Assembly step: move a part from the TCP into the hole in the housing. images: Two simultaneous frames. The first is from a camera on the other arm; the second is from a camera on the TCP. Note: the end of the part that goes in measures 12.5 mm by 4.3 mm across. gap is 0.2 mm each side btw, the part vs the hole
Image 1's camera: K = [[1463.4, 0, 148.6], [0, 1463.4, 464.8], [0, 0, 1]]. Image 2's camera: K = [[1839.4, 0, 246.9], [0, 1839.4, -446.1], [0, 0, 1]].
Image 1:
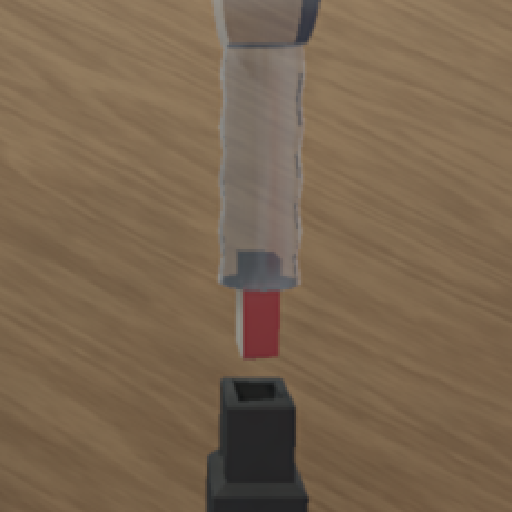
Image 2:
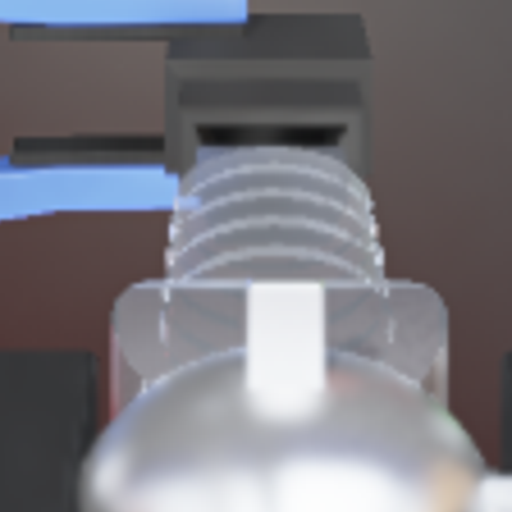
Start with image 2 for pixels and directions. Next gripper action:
It's lined up and straight, so guide it straight in.
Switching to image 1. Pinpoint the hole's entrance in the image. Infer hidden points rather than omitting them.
x=256, y=390
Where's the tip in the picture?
x=257, y=350
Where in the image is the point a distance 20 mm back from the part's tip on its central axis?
x=260, y=175
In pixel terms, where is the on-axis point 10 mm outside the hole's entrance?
x=258, y=304
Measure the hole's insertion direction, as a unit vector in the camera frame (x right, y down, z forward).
[0.00, 0.97, 0.25]
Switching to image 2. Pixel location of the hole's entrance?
x=270, y=153
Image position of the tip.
x=271, y=171
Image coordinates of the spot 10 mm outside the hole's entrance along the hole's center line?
x=271, y=193
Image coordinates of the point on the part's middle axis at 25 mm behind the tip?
x=275, y=288
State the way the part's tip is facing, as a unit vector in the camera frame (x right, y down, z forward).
[0.00, 0.00, 1.00]
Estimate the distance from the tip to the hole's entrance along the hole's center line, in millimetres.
5
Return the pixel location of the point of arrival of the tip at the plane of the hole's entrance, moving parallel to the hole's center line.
x=270, y=153
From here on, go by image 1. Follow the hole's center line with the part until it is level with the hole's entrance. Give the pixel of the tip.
x=256, y=390
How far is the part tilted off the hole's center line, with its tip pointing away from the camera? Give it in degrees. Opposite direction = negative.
0.0
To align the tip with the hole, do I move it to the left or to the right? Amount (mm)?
0 mm
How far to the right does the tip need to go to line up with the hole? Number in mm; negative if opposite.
0
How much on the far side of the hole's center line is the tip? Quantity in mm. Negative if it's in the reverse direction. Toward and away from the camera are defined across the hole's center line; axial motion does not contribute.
0
